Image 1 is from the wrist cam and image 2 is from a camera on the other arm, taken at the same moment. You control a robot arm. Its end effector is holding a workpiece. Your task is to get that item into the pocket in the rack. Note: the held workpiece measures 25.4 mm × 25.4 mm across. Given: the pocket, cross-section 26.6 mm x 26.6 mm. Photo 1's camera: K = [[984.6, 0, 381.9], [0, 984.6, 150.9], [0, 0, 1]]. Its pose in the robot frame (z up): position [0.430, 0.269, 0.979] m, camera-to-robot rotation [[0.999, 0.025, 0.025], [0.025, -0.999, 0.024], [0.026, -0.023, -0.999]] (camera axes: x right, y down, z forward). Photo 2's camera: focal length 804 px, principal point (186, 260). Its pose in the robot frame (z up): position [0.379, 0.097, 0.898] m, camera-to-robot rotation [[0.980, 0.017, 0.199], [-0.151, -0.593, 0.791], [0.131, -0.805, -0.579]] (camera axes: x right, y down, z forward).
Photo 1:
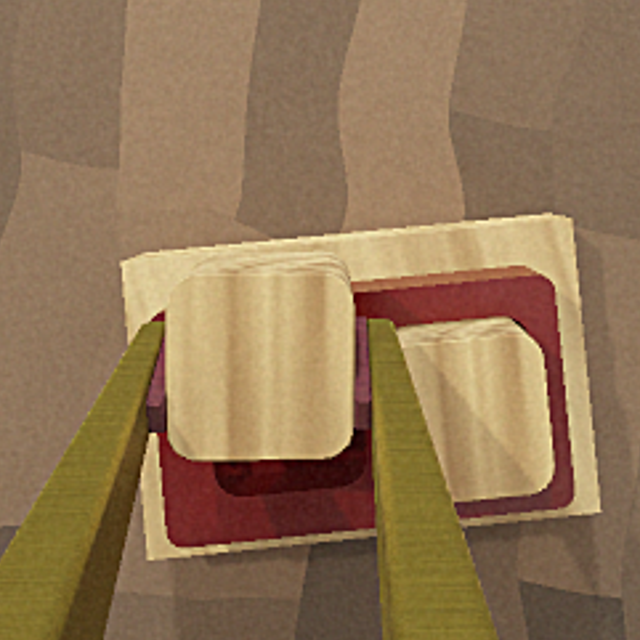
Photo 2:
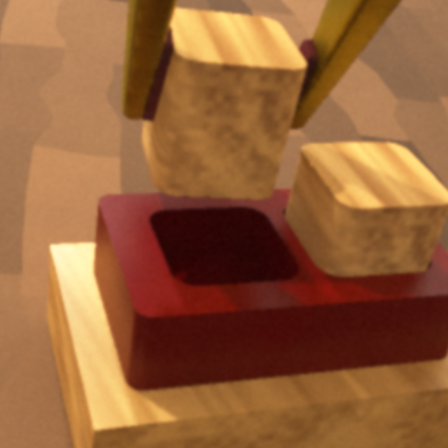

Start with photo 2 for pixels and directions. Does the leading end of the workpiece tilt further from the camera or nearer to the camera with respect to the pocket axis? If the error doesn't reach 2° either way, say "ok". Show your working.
Leading end at (205, 165)
20 mm back along its center line: (223, 78)
If it were straight, that would be at (220, 76)
The difference has a component of 0.7 px nearer to the camera
At about 1.98 px/mm, that's 0.7 / 1.98 = 0.4 mm
Its back end leans asin(0.4 / 20) = 1° that way, so its leading end points further from the camera
Answer: ok

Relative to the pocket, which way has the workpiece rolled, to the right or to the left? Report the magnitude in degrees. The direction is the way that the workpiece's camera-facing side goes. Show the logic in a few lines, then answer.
Across its leading end, its midline runs from (146, 162) to (262, 168)
Matched to the pocket, that would run from (147, 165) to (260, 165)
So it's rolled about 5° to the left
Answer: 5° left

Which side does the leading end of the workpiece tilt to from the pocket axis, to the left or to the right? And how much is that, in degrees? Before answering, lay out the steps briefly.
Leading end at (205, 165)
20 mm back along its center line: (223, 78)
If it were straight, that would be at (220, 76)
The difference has a component of 3.4 px to the right
At about 5.05 px/mm, that's 3.4 / 5.05 = 0.7 mm
Its back end leans asin(0.7 / 20) = 2° that way, so its leading end points to the left
Answer: 2° left

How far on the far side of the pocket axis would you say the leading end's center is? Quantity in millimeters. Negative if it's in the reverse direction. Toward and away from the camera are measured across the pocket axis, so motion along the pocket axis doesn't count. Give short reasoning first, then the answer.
Photo 2: leading end at (205, 165), pocket at (222, 243)
Photo 1: leading end at (272, 328), pocket at (286, 415)
Let g be the gap along the axis, d the offset away from photo 2's camera, and s the offset to the right in photo 2
s ≈ -6.3 mm
In photo 2 it looks 15.6 mm out along the axis: 0.83 g + 0.55 d + 0.01 s = 15.6
In photo 1 it looks -12.6 mm out along the axis: 0.25 g - 0.97 d + 0.01 s = -12.6
Solving: g = 8.8 mm, d = 15.2 mm
Answer: 15.2

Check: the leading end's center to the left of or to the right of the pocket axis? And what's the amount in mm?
6.3 mm left
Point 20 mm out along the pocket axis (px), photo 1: (276, 447)
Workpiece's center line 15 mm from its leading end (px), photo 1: (266, 347)
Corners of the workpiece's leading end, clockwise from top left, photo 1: (194, 252), (349, 251), (349, 404), (195, 406)
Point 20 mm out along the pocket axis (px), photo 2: (239, 156)
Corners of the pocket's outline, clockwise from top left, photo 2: (144, 210), (261, 205), (306, 279), (176, 288)
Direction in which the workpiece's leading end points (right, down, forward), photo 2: [-0.16, 0.79, 0.59]
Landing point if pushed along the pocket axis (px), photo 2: (199, 200)
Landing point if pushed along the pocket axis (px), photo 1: (277, 320)

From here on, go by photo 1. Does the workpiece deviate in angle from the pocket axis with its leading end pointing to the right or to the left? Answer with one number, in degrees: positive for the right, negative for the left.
-2

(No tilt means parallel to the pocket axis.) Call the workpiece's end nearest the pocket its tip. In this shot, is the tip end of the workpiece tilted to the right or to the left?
It's tilted to the left.
